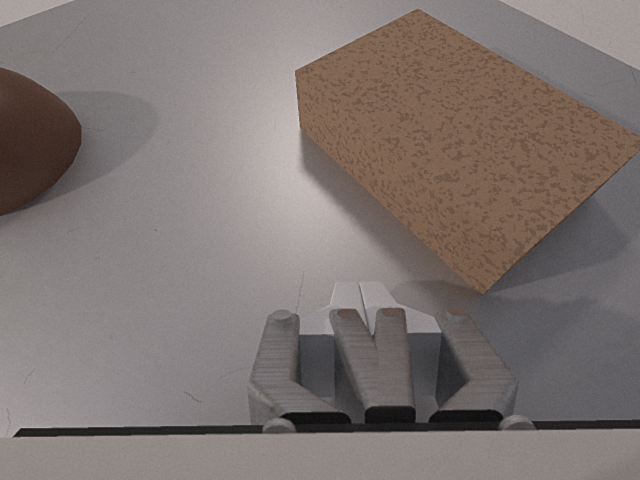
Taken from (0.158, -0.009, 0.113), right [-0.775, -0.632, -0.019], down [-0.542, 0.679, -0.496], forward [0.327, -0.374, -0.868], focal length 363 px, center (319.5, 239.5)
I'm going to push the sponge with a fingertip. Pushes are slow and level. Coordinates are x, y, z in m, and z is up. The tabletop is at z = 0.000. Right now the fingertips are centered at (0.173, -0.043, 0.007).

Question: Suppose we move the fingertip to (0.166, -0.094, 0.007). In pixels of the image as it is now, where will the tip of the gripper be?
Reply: (461, 211)

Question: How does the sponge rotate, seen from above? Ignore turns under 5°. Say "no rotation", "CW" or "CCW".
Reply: CCW

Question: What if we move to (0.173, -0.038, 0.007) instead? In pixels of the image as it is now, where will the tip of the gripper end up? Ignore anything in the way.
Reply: (346, 322)

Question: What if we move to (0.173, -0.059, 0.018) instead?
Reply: (392, 255)

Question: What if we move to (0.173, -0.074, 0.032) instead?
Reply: (431, 194)
